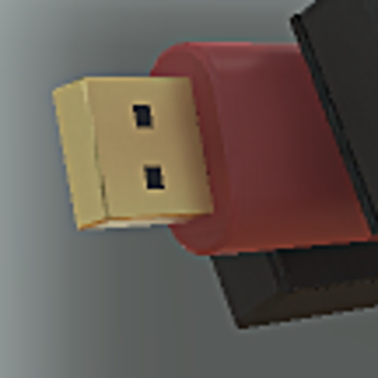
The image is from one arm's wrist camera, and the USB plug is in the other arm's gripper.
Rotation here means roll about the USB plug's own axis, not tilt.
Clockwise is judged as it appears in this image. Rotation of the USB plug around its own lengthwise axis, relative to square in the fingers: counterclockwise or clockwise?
clockwise
